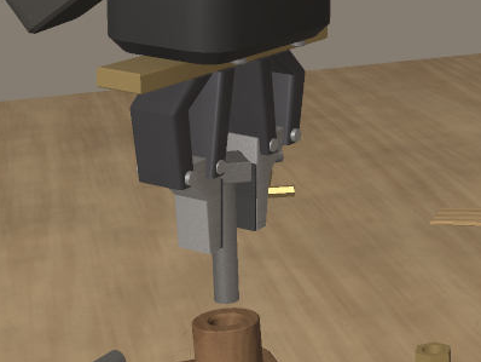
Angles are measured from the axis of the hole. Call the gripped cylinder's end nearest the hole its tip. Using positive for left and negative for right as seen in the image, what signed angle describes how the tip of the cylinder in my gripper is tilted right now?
3°

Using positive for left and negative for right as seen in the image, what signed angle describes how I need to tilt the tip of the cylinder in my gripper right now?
-3°

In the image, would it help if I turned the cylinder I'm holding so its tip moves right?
Yes

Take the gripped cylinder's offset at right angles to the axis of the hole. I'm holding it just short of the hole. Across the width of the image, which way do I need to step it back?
To the left.

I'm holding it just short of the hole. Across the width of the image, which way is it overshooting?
To the right.
